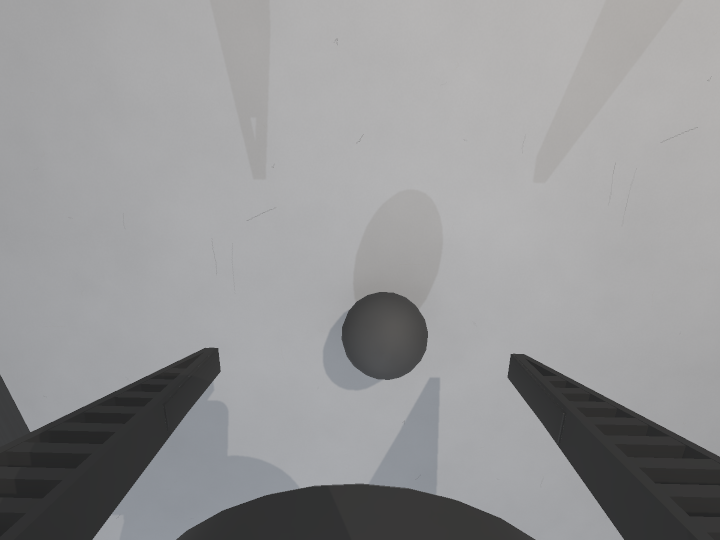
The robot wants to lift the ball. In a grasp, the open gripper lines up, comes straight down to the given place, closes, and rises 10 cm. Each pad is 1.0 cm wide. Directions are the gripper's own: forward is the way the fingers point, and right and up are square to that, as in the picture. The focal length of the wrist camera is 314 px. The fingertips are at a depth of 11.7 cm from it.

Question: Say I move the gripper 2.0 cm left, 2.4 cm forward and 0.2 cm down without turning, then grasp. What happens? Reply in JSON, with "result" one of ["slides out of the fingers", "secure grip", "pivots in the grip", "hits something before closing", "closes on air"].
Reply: {"result": "secure grip"}

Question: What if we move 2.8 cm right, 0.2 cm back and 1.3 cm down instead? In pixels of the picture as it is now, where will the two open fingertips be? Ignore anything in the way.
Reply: (293, 395) and (582, 401)

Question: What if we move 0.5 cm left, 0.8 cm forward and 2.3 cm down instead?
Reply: (220, 398) and (480, 404)
